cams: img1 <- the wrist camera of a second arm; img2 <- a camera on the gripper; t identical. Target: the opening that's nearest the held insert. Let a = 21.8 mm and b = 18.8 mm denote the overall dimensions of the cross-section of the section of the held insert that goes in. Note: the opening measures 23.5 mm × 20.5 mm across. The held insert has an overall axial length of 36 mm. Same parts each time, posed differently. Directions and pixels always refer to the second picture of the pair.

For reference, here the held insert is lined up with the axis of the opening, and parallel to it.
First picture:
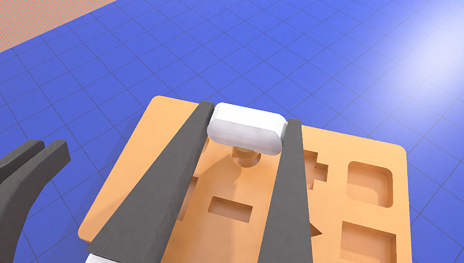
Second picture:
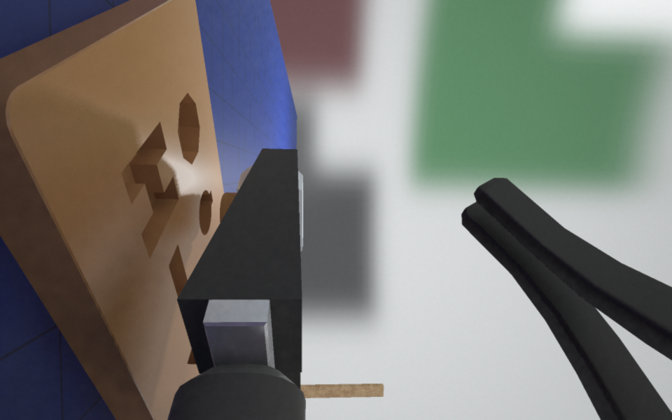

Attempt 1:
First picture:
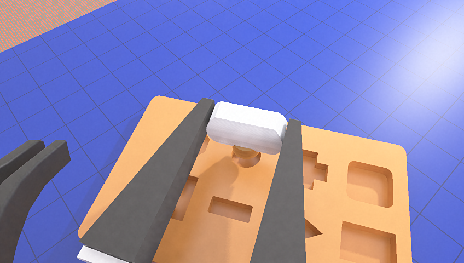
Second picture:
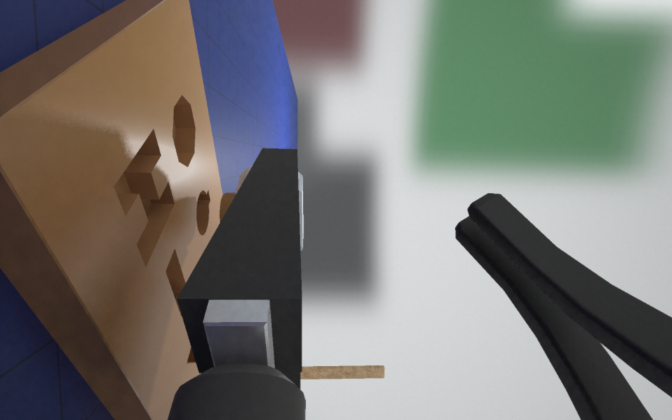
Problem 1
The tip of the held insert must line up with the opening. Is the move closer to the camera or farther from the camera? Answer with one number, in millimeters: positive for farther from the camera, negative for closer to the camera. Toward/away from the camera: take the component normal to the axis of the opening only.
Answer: 0

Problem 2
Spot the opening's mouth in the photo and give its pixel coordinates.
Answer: [203, 212]

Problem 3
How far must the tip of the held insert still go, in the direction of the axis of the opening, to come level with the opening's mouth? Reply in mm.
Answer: 10 mm

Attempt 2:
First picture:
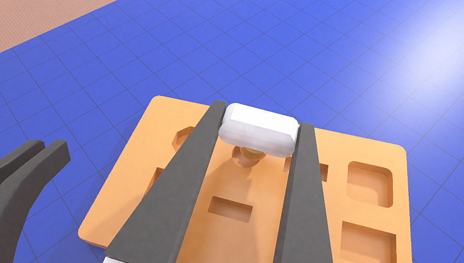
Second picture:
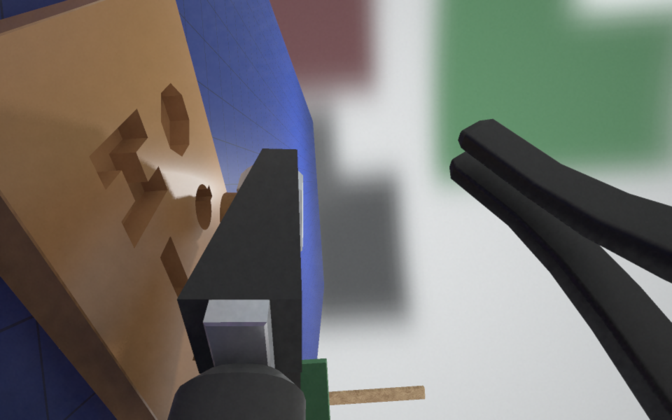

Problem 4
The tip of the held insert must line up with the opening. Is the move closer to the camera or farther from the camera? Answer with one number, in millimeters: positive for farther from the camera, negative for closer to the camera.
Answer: -4

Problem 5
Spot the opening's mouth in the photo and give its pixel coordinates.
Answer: [203, 207]

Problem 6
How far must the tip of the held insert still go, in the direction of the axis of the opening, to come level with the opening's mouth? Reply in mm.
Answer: 8 mm

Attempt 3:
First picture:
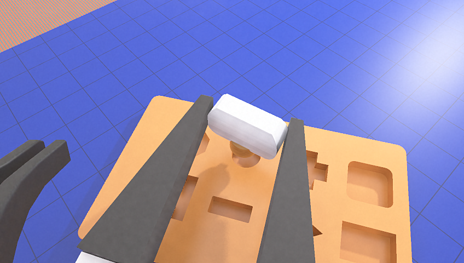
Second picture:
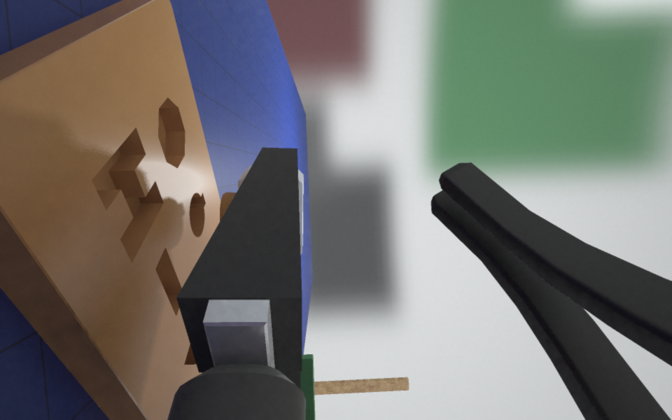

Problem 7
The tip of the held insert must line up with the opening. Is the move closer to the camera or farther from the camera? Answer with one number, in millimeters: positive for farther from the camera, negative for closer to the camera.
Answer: 2

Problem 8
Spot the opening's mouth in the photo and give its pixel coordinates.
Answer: [197, 215]

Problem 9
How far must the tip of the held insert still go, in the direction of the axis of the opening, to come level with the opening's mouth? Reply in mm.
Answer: 13 mm

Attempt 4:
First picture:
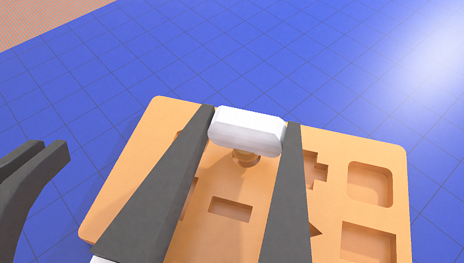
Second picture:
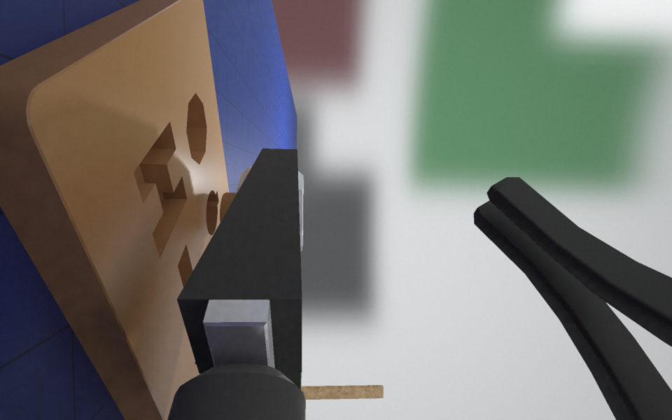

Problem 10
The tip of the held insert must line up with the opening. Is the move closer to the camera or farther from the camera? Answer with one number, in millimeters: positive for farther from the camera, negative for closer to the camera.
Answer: 0

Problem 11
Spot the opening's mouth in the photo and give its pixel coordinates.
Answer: [212, 212]

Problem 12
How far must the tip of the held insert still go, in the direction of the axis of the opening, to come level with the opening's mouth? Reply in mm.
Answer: 5 mm

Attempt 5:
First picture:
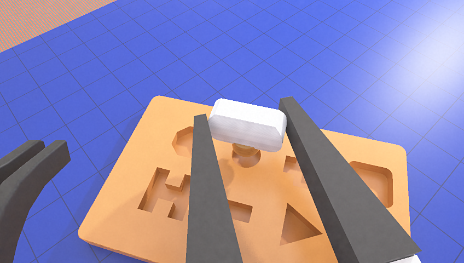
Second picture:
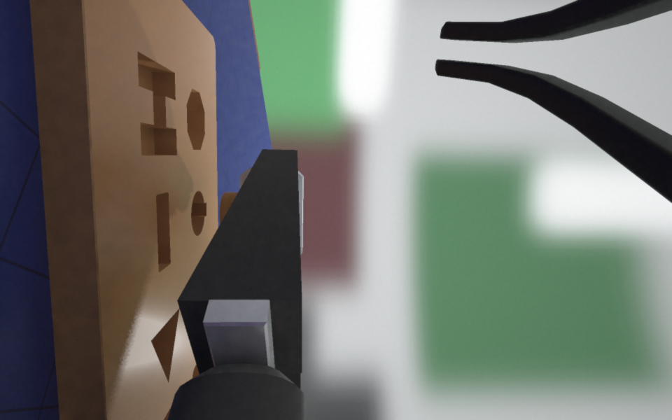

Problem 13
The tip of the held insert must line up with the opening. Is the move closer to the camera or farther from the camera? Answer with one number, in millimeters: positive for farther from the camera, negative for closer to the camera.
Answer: 0

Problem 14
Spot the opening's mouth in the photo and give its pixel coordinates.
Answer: [198, 213]

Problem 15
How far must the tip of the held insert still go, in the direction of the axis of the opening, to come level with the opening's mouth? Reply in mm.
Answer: 11 mm
